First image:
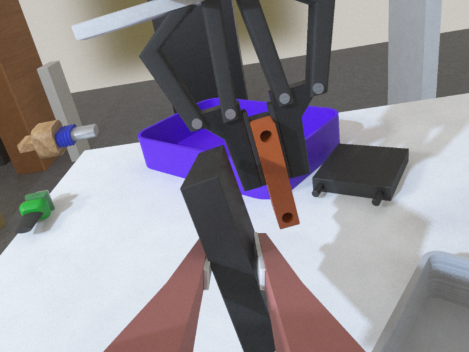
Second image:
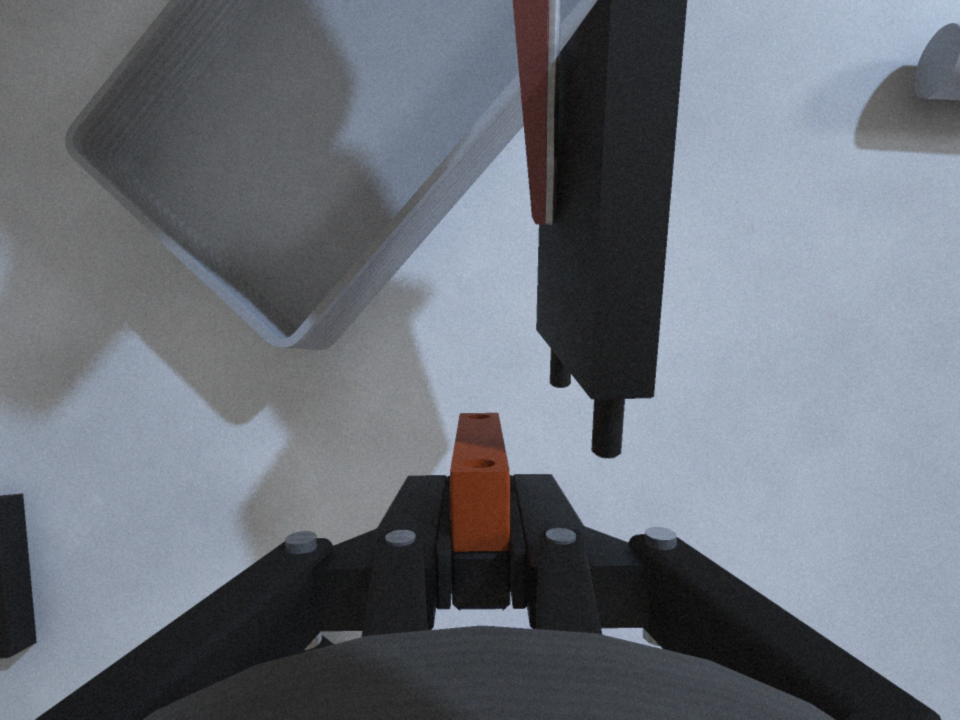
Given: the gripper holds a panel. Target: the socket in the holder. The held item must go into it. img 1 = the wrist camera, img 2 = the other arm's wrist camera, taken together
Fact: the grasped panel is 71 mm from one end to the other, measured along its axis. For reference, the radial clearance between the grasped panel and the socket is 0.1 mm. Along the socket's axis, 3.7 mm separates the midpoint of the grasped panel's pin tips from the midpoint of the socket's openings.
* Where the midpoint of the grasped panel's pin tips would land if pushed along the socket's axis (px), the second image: x=579, y=431
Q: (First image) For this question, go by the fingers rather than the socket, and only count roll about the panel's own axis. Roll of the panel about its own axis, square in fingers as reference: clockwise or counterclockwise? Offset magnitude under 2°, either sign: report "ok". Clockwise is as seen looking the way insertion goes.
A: Counterclockwise
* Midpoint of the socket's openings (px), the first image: x=277, y=178
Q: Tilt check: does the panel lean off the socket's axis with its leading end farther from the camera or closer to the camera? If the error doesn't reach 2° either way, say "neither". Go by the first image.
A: Farther
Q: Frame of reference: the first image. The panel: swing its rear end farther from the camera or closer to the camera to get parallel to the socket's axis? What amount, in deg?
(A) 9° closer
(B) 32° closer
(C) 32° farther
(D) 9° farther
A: D
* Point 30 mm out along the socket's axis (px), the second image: x=477, y=289
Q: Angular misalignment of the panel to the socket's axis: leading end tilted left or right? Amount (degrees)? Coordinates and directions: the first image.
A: Right, 1°
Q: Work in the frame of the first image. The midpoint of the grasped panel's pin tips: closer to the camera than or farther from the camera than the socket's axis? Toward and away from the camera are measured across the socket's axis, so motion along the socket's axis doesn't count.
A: Farther
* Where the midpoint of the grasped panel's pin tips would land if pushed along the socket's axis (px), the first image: x=233, y=197
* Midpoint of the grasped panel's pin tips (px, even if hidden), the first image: x=233, y=201
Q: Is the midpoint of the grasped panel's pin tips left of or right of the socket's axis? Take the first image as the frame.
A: Left
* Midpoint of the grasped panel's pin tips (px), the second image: x=579, y=414
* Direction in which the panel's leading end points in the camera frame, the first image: [0.00, -0.21, 0.98]
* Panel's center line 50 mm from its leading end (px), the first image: x=233, y=244
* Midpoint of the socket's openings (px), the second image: x=479, y=435
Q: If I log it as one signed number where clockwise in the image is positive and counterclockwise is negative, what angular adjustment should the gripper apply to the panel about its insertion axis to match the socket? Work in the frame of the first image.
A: 3°
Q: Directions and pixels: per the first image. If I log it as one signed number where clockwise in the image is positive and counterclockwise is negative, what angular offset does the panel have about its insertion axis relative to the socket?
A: -3°
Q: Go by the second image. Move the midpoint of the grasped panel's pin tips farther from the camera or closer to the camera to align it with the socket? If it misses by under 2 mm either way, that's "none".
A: Closer
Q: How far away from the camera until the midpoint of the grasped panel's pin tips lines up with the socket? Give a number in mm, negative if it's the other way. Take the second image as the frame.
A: -5.0
